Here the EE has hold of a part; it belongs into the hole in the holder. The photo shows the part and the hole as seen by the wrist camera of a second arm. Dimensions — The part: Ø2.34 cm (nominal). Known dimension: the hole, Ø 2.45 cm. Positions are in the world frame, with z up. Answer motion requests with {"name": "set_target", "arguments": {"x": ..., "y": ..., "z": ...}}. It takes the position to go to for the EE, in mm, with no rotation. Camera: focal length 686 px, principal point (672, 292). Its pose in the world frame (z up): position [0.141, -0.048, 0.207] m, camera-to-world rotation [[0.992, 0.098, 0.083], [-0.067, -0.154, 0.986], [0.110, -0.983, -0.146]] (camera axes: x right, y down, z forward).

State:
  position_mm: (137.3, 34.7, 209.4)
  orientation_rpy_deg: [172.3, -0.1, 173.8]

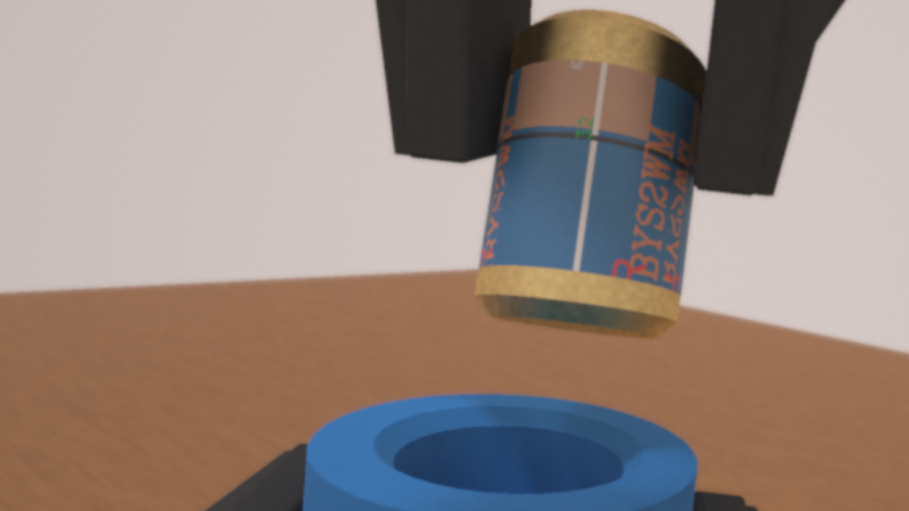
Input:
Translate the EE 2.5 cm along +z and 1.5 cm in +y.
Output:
{"name": "set_target", "arguments": {"x": 137.3, "y": 49.7, "z": 234.4}}
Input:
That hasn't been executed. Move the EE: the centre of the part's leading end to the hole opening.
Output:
{"name": "set_target", "arguments": {"x": 132.2, "y": 29.0, "z": 197.3}}
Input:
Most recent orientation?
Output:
[172.3, -0.1, 173.8]
